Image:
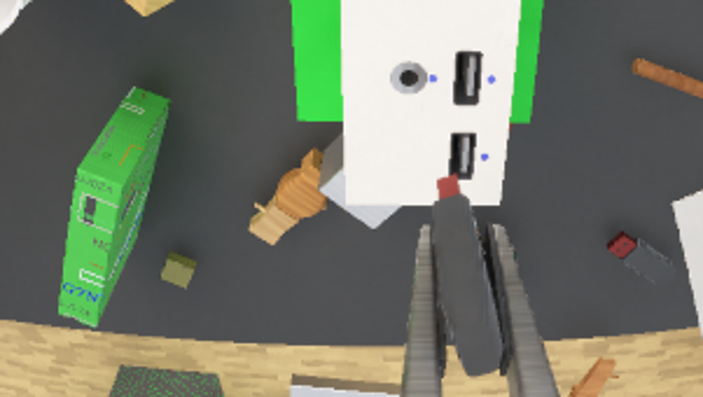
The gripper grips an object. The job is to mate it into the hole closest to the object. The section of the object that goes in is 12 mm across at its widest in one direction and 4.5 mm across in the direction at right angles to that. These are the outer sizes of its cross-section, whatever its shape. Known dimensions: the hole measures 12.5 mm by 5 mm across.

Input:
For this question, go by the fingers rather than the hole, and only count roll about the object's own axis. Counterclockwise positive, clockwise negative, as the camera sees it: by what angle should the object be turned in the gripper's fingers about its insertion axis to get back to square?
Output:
-17°
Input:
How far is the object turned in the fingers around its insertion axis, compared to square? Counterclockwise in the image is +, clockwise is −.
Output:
17°
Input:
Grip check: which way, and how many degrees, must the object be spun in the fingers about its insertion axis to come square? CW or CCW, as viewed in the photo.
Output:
CW 17°
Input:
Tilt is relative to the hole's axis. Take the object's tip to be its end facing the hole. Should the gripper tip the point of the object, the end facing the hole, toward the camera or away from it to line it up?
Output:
Toward the camera
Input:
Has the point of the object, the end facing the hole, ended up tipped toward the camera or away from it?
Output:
Away from it
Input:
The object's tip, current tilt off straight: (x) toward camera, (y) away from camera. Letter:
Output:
y
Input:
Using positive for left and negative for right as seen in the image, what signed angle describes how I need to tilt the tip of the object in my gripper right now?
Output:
-2°
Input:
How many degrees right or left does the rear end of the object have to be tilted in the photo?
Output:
2° left.
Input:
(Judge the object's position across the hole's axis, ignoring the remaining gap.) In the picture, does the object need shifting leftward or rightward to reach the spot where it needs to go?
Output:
It needs shifting rightward.
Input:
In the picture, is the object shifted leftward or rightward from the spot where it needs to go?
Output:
It's shifted leftward.
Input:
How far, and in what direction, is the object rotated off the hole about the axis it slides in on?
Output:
17 degrees counterclockwise
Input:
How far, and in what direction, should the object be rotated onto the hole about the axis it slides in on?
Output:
17 degrees clockwise
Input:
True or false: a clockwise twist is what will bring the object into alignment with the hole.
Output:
True
